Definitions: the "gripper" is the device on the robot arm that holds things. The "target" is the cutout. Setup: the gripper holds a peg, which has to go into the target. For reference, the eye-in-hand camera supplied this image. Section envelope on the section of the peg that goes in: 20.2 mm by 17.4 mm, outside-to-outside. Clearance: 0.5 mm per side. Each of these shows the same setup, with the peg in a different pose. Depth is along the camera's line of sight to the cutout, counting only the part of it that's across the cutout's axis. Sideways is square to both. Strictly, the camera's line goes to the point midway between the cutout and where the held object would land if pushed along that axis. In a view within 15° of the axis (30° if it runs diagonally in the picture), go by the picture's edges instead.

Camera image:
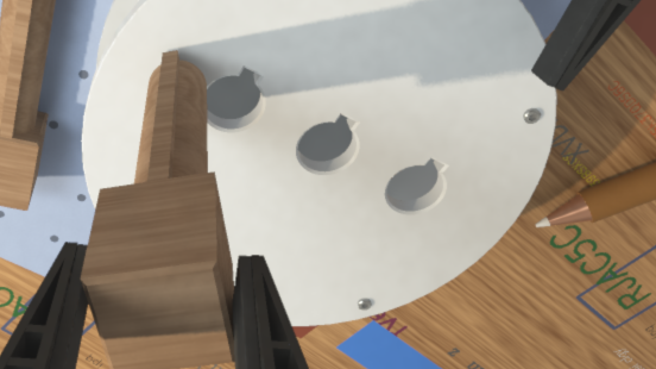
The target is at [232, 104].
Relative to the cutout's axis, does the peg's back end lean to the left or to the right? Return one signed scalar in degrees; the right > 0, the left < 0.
-1

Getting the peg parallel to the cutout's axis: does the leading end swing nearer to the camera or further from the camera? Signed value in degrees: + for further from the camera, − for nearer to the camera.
-3

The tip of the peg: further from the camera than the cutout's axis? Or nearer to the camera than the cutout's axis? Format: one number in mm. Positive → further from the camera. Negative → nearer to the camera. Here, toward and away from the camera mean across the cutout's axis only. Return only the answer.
-8.0

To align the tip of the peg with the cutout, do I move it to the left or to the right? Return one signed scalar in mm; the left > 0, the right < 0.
-16.2

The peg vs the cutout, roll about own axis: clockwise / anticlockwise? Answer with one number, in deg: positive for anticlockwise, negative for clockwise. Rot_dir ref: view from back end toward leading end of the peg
+38

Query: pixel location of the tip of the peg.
[177, 87]

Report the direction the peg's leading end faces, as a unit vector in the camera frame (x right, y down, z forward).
[0.03, -0.51, 0.86]

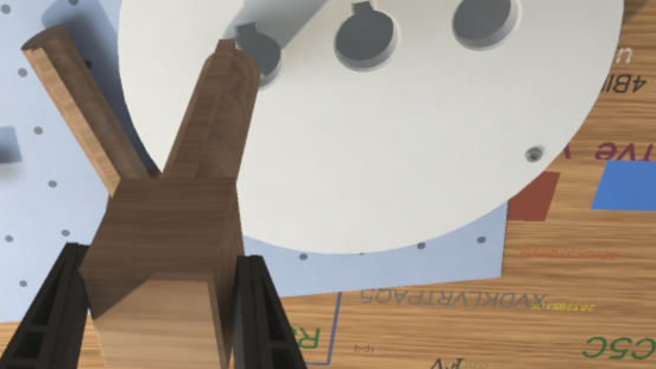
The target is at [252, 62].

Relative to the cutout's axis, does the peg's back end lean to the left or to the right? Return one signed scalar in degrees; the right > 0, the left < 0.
-10

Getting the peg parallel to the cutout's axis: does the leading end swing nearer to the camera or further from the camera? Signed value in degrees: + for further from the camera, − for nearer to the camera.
+1

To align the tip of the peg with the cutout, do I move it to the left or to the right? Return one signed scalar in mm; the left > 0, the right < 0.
-6.8

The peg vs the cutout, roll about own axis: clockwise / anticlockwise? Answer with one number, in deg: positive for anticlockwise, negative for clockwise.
-4

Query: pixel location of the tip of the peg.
[230, 75]

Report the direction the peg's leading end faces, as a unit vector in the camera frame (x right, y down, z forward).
[0.19, -0.55, 0.81]

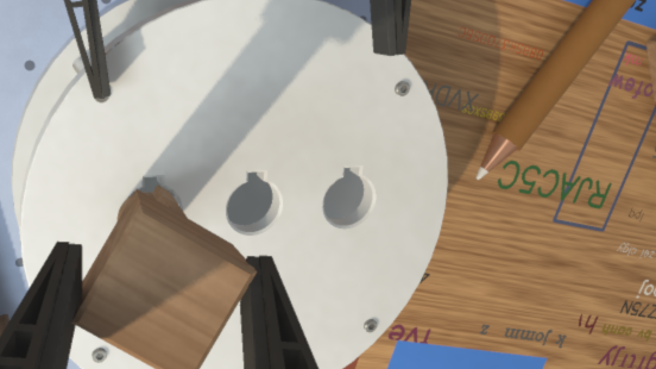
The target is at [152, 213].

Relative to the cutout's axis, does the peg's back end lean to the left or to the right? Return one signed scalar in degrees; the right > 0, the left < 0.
-2

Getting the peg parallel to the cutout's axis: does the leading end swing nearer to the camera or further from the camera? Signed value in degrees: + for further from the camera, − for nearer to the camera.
-18

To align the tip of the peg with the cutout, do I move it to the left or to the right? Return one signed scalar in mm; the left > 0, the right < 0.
-3.0

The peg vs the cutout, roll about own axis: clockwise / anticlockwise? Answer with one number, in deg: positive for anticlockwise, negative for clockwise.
-31

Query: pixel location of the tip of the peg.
[144, 219]

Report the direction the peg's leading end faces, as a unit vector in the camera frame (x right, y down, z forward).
[-0.08, -0.07, 0.99]

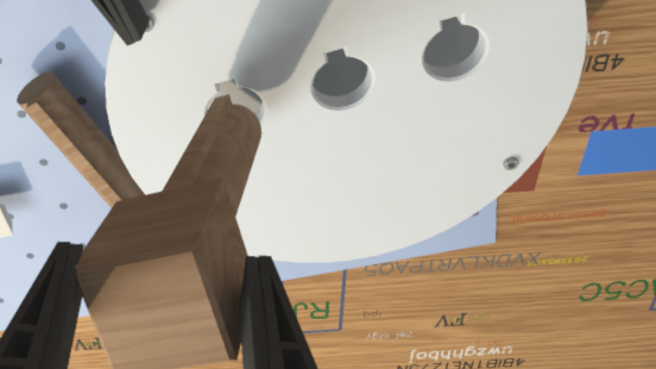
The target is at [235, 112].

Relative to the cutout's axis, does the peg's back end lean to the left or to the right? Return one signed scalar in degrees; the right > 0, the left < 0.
-10

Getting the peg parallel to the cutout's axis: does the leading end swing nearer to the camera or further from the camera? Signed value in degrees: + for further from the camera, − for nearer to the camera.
-18

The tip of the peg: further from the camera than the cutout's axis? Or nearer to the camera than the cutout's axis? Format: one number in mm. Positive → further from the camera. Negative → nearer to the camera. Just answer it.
-3.1

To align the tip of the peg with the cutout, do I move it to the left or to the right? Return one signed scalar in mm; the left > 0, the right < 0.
-1.6

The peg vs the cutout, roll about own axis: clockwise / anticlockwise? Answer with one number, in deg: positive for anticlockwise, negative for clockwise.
+2

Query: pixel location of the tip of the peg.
[233, 131]

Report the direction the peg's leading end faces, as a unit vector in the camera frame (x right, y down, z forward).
[0.21, -0.37, 0.91]

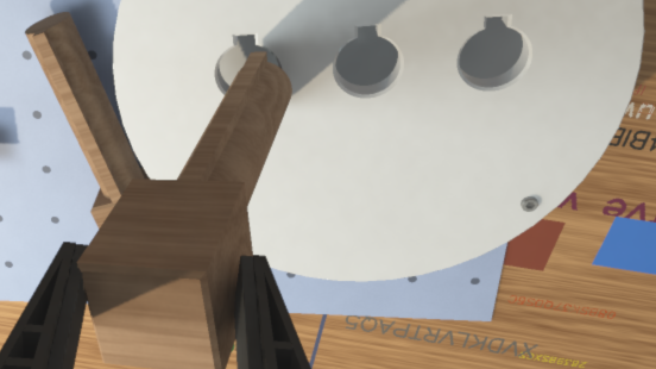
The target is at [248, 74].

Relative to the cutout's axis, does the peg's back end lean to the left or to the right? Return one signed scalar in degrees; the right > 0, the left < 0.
-10

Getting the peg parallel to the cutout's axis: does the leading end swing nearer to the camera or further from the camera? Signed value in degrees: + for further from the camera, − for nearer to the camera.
+1

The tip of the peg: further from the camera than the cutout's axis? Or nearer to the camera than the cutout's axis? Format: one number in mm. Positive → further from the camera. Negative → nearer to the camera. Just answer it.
+2.2

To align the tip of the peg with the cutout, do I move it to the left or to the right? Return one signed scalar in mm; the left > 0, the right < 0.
+4.5

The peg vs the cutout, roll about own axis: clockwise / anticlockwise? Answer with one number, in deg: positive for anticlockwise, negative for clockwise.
+2

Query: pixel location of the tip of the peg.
[262, 88]

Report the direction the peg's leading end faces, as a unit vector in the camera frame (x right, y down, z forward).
[0.29, -0.50, 0.81]

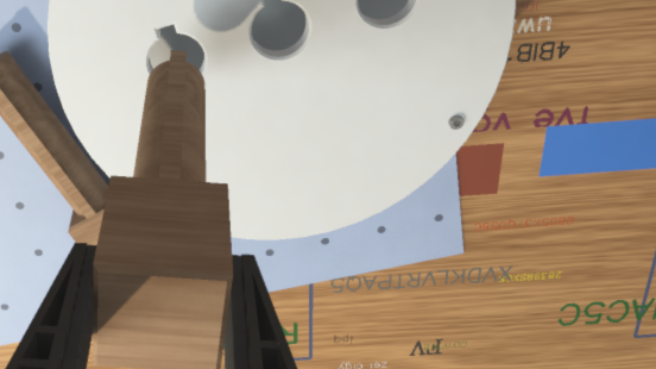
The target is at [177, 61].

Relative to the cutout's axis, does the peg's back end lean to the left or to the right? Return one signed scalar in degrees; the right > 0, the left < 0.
-2

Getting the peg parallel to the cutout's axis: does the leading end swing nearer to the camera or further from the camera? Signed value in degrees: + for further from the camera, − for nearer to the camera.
+3

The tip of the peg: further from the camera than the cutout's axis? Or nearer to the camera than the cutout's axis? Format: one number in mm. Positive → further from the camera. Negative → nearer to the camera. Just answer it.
-0.2

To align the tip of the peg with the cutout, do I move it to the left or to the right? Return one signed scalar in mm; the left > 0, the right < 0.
-0.4

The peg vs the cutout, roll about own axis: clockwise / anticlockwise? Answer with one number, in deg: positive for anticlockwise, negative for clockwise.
-22

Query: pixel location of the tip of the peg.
[176, 86]

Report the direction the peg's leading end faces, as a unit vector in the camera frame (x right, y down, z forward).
[0.03, -0.51, 0.86]

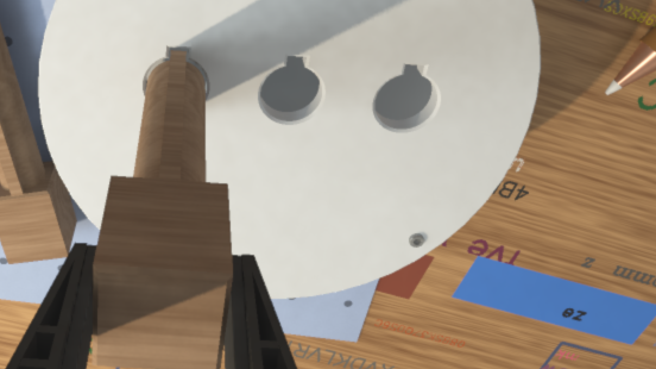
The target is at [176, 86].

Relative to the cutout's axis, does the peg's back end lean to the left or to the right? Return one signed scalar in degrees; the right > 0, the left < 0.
0

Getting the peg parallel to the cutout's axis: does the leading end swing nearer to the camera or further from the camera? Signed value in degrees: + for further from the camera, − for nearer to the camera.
0

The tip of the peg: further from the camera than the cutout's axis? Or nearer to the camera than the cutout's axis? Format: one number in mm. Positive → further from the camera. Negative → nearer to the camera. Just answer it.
0.0

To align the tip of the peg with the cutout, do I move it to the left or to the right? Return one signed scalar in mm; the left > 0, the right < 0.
0.0

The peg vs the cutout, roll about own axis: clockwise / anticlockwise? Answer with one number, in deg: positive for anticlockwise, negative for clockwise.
0

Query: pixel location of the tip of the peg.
[176, 86]

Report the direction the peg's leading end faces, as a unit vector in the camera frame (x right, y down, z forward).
[0.03, -0.51, 0.86]

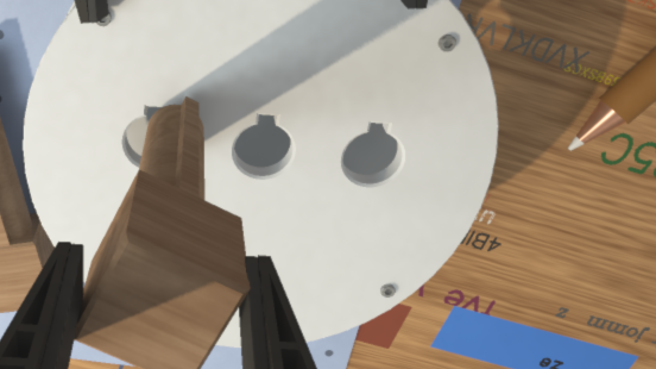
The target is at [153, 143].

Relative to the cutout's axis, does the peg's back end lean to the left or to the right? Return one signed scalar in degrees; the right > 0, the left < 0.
-1

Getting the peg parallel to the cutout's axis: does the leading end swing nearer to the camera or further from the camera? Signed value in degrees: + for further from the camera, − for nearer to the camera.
-5

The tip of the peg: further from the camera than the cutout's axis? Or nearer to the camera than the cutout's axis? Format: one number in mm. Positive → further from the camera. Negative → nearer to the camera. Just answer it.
-6.3

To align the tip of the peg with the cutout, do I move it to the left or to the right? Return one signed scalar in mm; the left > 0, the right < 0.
+6.3

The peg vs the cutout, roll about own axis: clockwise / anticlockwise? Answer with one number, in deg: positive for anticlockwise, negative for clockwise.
-23

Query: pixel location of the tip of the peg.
[175, 131]

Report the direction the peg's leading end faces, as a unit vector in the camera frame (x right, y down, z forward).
[0.03, -0.37, 0.93]
